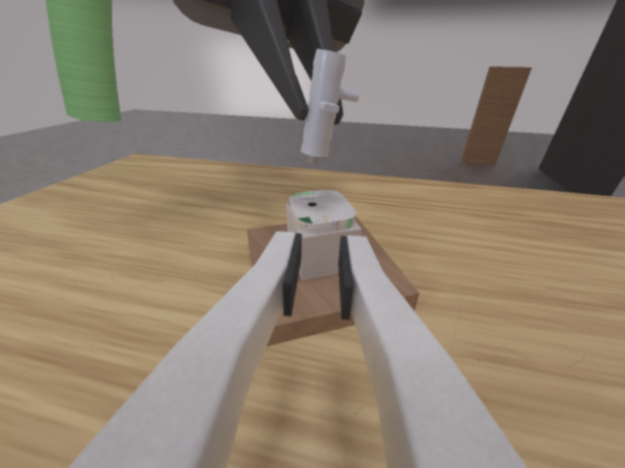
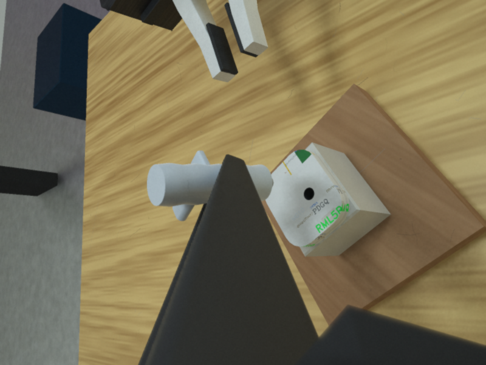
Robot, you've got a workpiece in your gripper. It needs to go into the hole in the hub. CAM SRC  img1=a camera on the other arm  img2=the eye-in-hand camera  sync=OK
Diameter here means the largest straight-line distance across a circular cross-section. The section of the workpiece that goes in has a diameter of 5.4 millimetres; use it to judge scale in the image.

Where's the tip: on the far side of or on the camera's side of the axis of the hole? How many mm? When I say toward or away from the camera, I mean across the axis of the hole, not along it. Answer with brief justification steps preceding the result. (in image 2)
Image 2: tip at (269, 182), hole at (308, 193)
Image 1: tip at (312, 162), hole at (312, 204)
Let g be the gap along the axis, d the offset away from image 2's camera, and s the offset downward in image 2
s ≈ -1.9 mm
In image 2 it looks 17.3 mm out along the axis: 0.58 g + 0.82 d + 0.01 s = 17.3
In image 1 it looks 23.5 mm out along the axis: 0.89 g - 0.25 d + 0.38 s = 23.5
Solving: g = 27.7 mm, d = 1.6 mm
Final answer: far side, 1.6 mm
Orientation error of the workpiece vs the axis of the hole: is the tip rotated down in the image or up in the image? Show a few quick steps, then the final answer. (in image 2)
Tip at (269, 182)
50 mm back along its center line: (163, 184)
If it were straight, that would be at (173, 164)
The difference has a component of 21.8 px down in the image
At about 2.92 px/mm, that's 21.8 / 2.92 = 7.5 mm
Its rear end leans asin(7.5 / 50) = 9° that way, so its tip points up in the image
Final answer: up
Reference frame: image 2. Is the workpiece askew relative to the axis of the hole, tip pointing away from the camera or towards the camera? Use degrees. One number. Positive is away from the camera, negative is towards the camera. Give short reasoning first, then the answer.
If it were straight, the workpiece would be seen about 41° from end-on
It's seen about 48° from end-on
Its rear end leans 48 - 41 = 7° away from the camera, so its tip points towards the camera
Final answer: -7
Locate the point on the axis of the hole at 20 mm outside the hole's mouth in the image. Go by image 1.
(312, 174)
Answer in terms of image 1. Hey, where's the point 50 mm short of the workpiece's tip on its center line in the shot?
(330, 59)
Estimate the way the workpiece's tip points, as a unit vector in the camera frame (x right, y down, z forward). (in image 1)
[-0.18, 0.86, 0.48]
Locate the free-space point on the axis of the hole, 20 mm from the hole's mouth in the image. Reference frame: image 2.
(282, 189)
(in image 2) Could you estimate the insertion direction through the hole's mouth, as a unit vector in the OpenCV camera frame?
[0.70, 0.12, 0.70]
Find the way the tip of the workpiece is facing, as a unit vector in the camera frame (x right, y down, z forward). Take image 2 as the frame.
[0.78, -0.02, 0.62]
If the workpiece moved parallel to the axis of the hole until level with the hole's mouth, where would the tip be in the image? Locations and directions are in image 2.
(306, 189)
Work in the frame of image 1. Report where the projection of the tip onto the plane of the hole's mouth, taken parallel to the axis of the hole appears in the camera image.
(312, 206)
